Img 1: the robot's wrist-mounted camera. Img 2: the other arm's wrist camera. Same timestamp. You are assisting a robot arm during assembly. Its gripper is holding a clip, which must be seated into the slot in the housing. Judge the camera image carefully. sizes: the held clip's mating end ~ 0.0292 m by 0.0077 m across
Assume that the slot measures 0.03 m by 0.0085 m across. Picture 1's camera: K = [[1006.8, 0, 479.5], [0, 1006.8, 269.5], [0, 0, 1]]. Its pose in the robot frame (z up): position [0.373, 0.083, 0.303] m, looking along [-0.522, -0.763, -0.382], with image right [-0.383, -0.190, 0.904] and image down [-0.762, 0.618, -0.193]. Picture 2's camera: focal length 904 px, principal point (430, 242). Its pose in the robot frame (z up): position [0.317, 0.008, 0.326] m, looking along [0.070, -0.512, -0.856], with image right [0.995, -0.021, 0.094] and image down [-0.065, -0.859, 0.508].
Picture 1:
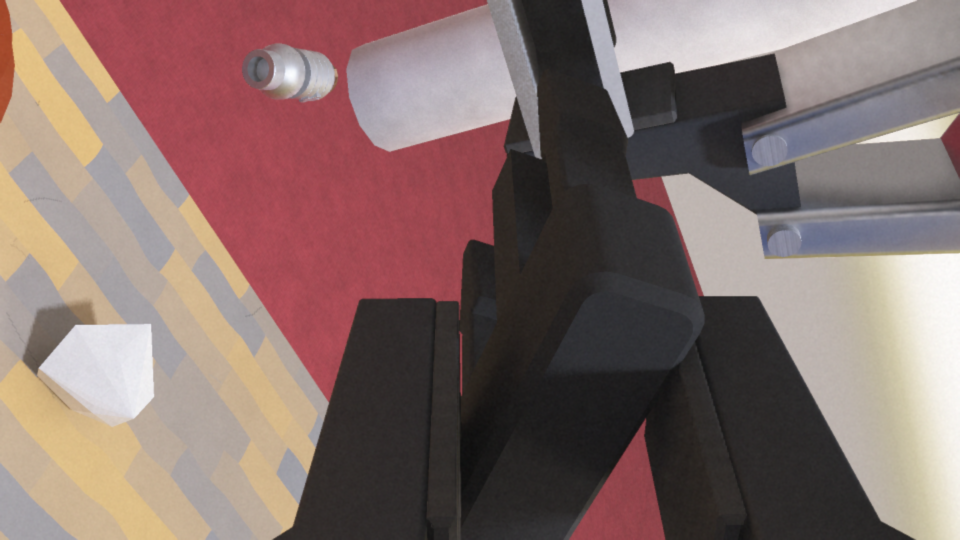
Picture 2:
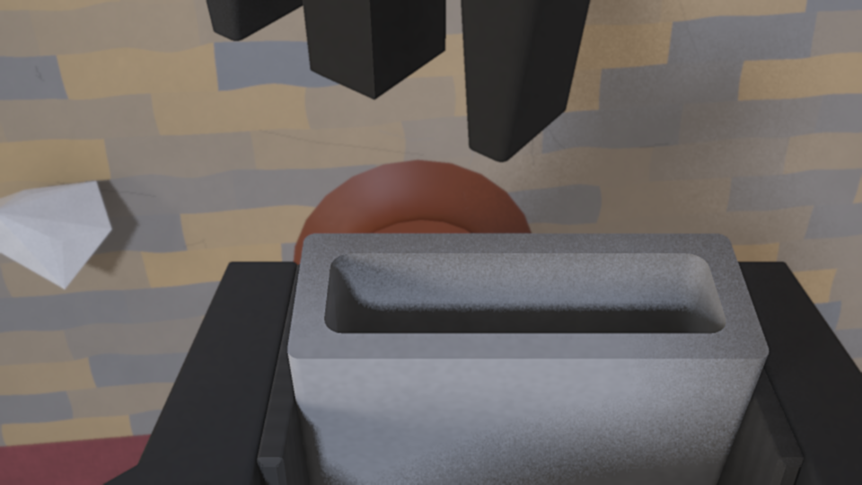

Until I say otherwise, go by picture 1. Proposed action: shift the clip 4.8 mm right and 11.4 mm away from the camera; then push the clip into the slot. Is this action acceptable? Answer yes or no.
No. That move goes the wrong way. Roll the clip 38 degrees counterclockwise, as seen from its back end. Shift the clip 4.8 mm right and 11.4 mm toward the camera. Then push it straight in.

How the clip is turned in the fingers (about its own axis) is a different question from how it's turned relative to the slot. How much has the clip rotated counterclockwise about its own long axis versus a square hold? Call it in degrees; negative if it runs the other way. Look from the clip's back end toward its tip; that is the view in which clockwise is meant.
-21
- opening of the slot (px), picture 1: (552, 27)
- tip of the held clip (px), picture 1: (531, 178)
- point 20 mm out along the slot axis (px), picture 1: (564, 96)
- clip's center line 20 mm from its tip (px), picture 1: (542, 277)
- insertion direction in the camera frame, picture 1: [-0.01, -0.56, 0.83]
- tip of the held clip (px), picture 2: (379, 66)
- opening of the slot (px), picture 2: (522, 291)
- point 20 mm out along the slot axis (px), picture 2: (544, 67)
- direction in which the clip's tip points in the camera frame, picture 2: [0.00, 0.73, 0.68]
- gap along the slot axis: 16.1 mm
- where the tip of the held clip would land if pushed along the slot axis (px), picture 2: (386, 236)
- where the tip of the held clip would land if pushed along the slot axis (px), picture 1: (525, 117)

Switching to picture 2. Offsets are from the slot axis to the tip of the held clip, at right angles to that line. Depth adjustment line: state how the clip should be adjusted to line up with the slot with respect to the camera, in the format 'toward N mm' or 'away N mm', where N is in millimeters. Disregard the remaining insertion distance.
toward 6.0 mm

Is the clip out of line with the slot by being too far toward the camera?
No
